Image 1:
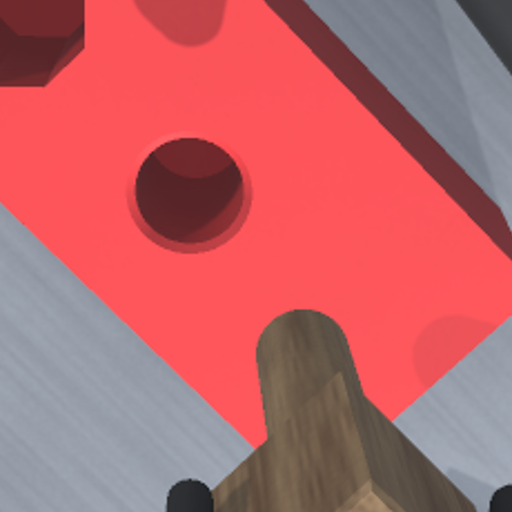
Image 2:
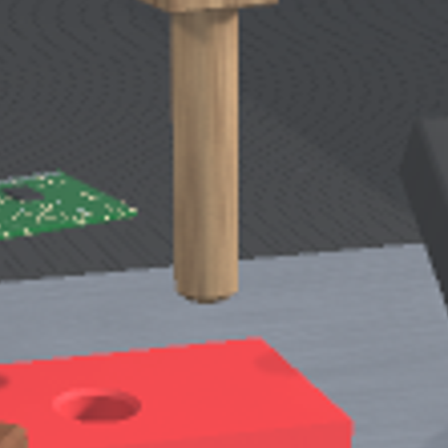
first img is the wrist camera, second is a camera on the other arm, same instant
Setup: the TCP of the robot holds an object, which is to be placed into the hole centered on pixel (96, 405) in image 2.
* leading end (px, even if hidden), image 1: x=301, y=350
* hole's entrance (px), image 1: x=189, y=193
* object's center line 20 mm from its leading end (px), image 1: x=315, y=409
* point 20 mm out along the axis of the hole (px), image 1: x=184, y=243
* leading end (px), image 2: x=206, y=296
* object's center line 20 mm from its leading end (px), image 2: x=205, y=169
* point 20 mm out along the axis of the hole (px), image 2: x=97, y=283
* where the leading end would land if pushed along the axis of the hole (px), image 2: x=204, y=394
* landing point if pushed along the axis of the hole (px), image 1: x=297, y=303
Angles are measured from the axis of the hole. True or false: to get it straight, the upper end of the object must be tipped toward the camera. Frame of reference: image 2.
True
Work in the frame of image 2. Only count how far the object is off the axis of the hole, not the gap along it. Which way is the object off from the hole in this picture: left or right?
right
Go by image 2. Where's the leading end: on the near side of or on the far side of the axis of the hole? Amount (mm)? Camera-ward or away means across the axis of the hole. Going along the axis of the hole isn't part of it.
6 mm to the far side
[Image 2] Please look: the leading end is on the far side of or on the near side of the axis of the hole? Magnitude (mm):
6 mm to the far side
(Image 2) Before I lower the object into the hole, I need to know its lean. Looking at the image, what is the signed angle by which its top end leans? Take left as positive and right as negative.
2°
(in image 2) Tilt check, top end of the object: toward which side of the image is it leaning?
Left
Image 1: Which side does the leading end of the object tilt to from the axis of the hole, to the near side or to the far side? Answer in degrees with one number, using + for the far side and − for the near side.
3
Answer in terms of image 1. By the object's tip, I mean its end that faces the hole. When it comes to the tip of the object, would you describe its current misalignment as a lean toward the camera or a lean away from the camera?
Away
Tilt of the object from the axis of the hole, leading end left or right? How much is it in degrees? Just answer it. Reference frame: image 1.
2 deg left
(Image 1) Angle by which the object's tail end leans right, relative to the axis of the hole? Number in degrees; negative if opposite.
2
